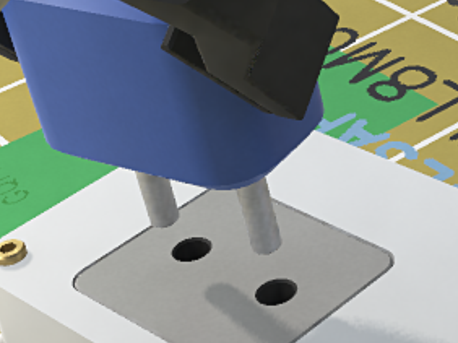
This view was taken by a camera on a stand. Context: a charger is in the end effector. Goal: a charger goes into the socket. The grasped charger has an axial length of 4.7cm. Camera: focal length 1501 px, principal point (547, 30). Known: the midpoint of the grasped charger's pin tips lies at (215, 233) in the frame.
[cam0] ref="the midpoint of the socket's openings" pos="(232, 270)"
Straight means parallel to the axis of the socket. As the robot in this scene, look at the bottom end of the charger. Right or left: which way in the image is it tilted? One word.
right

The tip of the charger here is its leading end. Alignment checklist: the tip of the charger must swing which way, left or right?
left

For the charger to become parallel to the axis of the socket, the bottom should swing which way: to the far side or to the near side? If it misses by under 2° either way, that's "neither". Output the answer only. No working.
neither

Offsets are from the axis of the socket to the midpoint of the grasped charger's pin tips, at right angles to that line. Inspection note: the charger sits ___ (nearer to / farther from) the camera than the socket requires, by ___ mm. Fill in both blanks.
Nearer to, 1 mm

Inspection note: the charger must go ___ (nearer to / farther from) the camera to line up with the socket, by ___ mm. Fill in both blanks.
Farther from, 1 mm

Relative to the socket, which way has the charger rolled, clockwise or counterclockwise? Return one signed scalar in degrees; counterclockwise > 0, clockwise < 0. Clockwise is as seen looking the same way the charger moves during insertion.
11

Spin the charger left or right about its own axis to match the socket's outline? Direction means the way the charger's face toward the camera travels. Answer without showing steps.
Left

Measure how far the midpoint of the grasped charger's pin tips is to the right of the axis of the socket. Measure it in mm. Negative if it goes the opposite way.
-1

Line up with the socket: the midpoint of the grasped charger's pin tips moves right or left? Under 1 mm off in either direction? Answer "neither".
Right
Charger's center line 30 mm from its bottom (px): (166, 58)
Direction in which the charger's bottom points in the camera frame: [0.12, 0.86, 0.49]
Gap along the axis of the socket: 8 mm
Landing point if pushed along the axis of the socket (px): (225, 275)
